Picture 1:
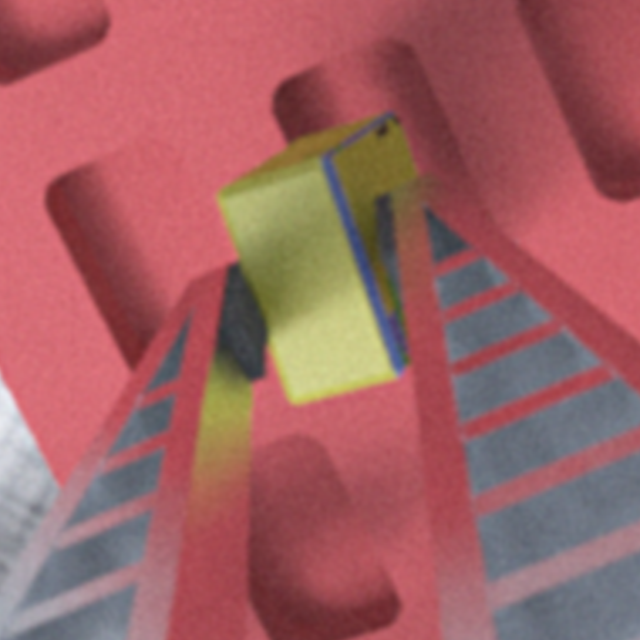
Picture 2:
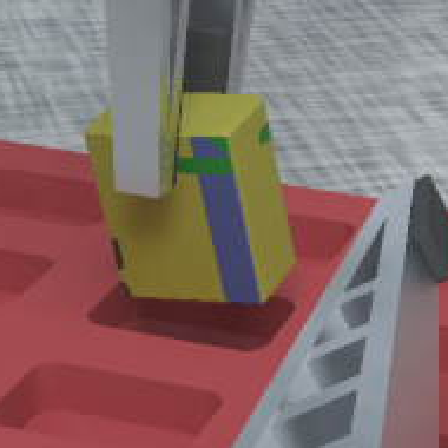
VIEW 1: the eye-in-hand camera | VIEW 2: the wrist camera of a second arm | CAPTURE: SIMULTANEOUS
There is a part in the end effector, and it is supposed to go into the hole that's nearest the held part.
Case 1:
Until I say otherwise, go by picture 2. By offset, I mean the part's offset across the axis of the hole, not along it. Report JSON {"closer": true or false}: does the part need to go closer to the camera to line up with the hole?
{"closer": false}

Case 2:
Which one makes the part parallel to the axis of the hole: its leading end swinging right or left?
Left

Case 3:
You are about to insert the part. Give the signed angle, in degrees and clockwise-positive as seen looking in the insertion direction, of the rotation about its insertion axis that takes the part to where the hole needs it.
-4°

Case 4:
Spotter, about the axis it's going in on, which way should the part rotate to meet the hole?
Counterclockwise

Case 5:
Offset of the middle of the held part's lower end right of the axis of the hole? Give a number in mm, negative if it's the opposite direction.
2

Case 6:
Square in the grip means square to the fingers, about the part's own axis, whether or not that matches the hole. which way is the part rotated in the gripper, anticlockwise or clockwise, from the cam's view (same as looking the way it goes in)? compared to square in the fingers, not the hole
clockwise

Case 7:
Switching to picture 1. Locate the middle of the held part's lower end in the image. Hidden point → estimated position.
[379, 221]

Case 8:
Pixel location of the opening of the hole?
[383, 170]

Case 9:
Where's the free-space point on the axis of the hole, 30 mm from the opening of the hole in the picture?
[351, 283]

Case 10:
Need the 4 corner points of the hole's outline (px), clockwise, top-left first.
[259, 89], [405, 27], [506, 250], [363, 305]

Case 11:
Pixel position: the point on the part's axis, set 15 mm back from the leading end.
[335, 259]

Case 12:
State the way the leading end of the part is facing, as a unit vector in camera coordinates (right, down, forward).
[0.32, -0.23, 0.92]

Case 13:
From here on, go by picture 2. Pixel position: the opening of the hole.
[192, 311]

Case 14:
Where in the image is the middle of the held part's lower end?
[211, 283]

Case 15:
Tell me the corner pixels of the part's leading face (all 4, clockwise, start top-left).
[164, 262], [290, 268], [261, 305], [132, 298]

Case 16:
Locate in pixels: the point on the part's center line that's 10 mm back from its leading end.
[195, 212]

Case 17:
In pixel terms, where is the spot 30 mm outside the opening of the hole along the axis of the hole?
[191, 87]

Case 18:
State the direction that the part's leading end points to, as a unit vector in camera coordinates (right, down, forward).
[0.15, 0.89, 0.43]

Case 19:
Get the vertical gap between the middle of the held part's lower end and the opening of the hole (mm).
5

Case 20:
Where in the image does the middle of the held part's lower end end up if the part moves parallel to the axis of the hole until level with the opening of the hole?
[211, 320]

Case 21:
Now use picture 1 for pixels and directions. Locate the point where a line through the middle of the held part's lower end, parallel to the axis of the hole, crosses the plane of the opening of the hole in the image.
[383, 203]
